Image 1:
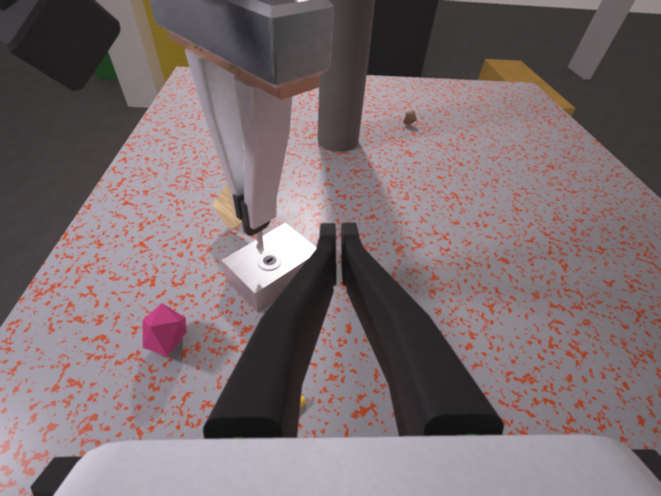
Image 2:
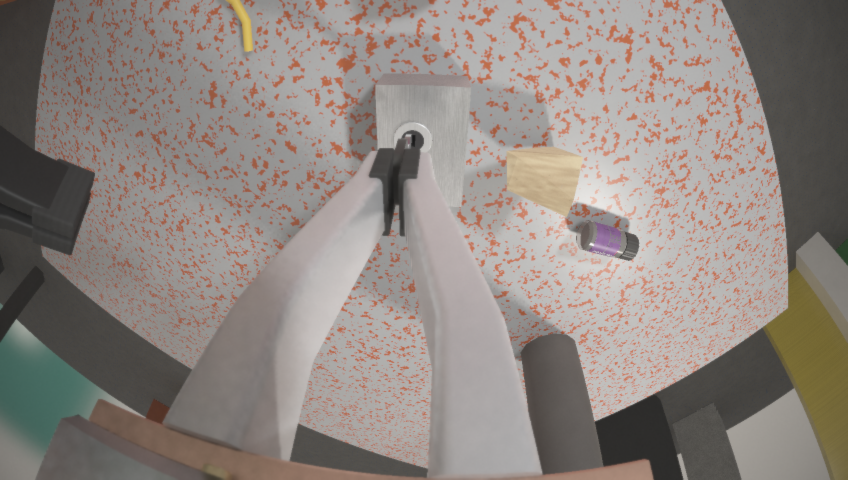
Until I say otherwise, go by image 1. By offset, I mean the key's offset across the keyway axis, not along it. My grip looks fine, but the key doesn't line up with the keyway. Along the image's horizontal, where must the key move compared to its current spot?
To the right of it.
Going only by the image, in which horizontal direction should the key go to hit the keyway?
Rightward
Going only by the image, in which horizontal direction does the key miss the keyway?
Leftward
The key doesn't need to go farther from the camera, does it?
Yes, it does.
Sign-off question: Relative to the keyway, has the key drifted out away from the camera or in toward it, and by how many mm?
In toward the camera, 5 mm
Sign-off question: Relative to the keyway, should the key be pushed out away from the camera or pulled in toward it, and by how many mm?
Out away from the camera, 5 mm
